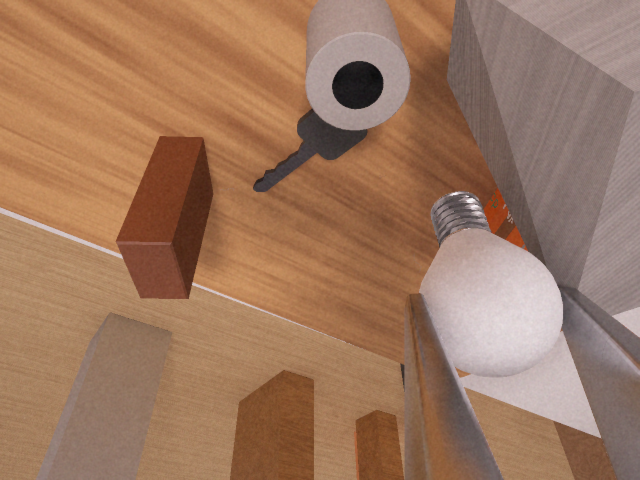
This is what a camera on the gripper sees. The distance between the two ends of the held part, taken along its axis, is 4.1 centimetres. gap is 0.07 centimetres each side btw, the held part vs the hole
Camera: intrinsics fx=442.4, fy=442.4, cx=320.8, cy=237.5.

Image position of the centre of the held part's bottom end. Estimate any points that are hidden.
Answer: (454, 207)

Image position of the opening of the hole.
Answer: (357, 86)

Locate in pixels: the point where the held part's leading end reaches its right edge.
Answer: (479, 201)

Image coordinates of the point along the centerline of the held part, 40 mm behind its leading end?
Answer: (505, 366)

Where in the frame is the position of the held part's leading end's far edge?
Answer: (456, 222)

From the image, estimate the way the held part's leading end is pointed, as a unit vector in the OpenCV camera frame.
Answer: [-0.04, -0.76, 0.65]

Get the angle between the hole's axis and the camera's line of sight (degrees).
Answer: 28°

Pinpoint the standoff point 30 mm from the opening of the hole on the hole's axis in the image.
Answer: (367, 155)

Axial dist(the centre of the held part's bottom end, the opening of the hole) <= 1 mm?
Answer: no

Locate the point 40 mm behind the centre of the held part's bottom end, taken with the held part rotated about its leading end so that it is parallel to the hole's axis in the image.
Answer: (503, 360)

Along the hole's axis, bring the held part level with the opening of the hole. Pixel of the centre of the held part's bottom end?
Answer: (432, 137)

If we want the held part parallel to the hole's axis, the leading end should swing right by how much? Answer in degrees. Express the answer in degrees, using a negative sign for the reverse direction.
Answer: 0

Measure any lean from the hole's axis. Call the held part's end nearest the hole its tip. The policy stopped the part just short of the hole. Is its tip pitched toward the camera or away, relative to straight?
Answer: Its tip is pitched toward the camera.

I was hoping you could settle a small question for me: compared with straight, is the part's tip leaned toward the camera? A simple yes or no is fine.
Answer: Yes

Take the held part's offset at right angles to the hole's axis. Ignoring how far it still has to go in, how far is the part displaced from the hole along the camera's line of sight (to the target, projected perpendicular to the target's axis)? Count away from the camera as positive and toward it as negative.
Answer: +22.2 mm

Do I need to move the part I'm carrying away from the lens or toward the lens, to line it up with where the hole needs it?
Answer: I need to move it toward the lens.
